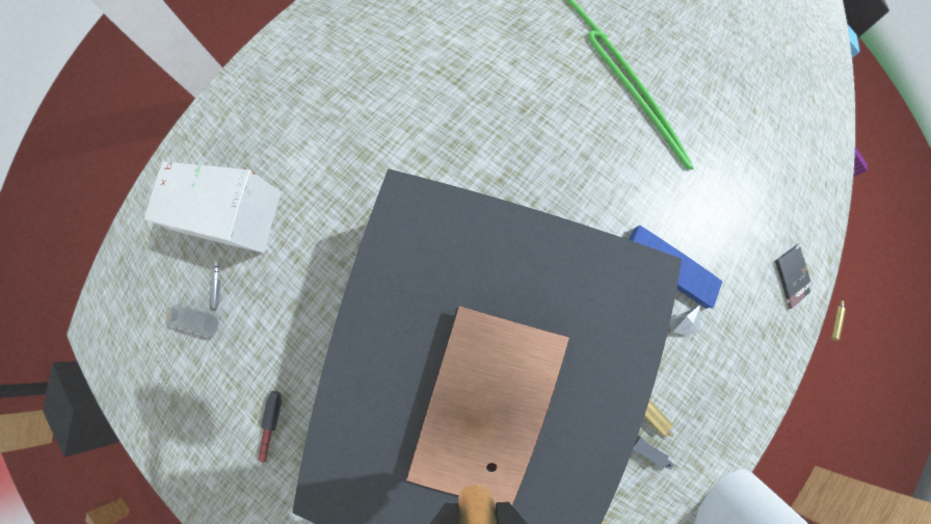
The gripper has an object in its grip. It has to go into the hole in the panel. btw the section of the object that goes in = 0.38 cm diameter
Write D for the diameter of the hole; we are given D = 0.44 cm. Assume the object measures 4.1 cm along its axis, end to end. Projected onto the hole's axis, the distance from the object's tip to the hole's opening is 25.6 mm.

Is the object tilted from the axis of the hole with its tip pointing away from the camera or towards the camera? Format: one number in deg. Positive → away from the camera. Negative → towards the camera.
5
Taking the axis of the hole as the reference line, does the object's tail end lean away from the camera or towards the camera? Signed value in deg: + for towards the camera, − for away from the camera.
5
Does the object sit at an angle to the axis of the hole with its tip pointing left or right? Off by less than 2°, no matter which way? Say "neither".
neither
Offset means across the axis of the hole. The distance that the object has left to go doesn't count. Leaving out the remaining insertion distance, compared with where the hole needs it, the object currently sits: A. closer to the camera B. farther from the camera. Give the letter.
A
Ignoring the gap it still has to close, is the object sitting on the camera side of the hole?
Yes
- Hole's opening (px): [491, 467]
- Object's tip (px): [475, 488]
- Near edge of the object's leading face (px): [475, 484]
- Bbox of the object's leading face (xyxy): [470, 484, 481, 493]
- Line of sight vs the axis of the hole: 25°
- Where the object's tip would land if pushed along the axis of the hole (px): [474, 461]
